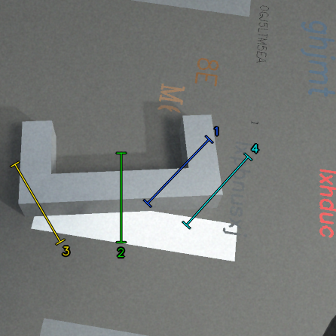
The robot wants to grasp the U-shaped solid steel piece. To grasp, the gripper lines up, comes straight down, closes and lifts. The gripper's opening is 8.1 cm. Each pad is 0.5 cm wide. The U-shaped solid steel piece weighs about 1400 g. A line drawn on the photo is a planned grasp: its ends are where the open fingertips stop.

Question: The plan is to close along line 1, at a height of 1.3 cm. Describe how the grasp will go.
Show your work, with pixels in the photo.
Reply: Open fingertips: (147, 203) and (209, 139)
Way in: a finger hits the U-shaped solid steel piece at (211, 127).
Answer: A finger hits the U-shaped solid steel piece on the way in.
